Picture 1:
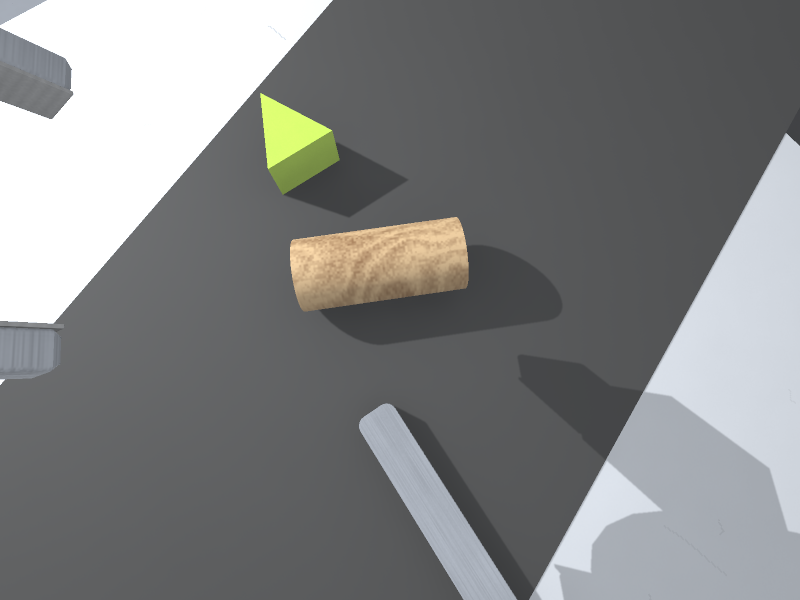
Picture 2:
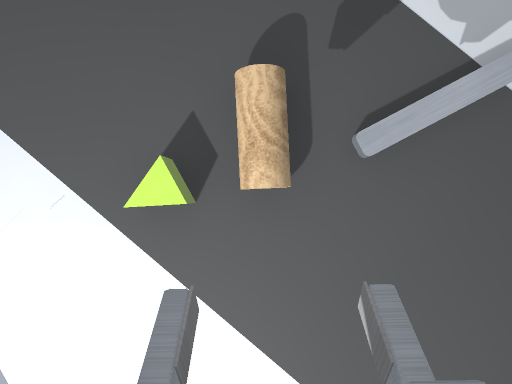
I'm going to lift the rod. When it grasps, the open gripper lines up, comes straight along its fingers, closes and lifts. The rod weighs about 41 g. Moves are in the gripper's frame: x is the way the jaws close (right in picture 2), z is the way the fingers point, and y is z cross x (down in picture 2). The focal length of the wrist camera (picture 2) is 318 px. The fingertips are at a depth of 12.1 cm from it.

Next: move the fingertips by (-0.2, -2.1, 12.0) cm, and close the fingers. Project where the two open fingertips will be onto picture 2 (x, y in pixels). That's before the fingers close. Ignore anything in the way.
(217, 122) and (313, 119)

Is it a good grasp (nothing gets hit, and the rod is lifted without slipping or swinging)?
Yes

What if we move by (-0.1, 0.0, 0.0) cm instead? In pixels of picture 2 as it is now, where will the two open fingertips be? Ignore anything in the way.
(193, 297) and (357, 294)

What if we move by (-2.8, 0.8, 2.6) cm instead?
(148, 262) and (282, 258)

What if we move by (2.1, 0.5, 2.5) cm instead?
(253, 256) and (391, 252)

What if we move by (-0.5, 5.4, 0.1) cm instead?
(202, 365) and (331, 363)
